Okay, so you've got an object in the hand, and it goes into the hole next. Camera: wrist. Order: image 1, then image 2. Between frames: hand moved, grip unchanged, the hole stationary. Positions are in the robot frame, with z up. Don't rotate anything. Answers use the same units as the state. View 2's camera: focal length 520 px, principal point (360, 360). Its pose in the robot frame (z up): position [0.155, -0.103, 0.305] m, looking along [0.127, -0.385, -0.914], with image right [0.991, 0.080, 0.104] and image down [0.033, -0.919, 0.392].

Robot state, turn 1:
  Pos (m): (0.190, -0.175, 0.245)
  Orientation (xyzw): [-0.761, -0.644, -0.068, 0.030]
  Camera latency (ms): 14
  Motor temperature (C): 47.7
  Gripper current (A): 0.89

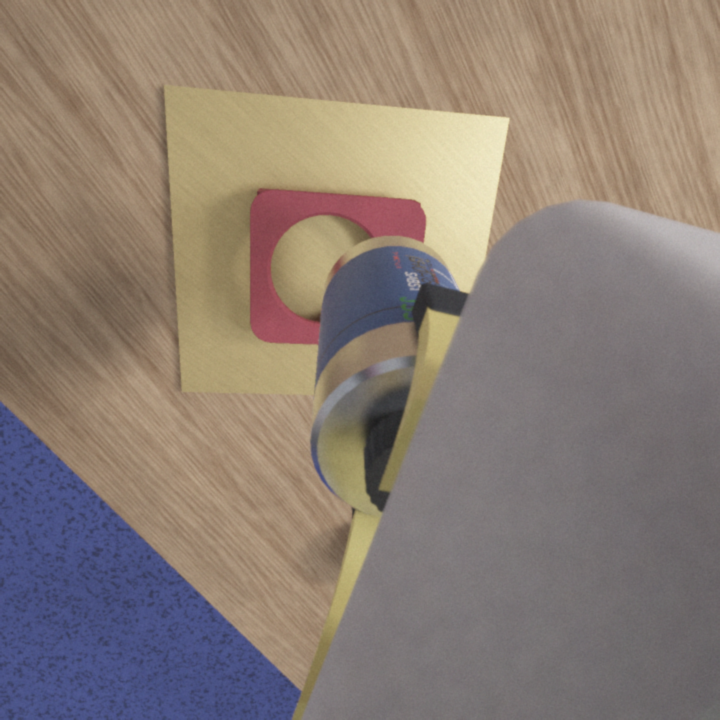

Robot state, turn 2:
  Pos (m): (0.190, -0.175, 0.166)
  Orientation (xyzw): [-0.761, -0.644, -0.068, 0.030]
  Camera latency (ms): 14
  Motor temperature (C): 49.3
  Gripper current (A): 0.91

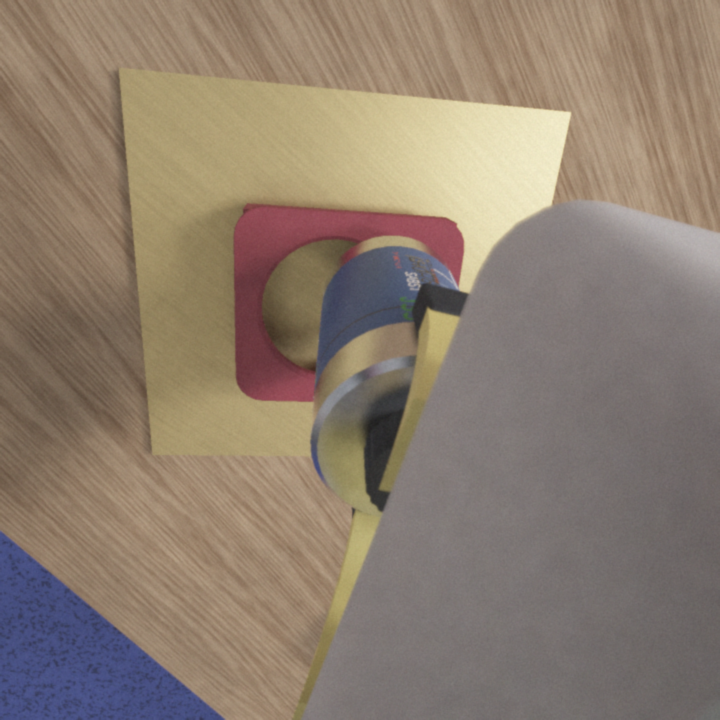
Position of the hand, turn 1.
(0.190, -0.175, 0.245)

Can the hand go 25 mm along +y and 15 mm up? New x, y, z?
(0.190, -0.150, 0.181)
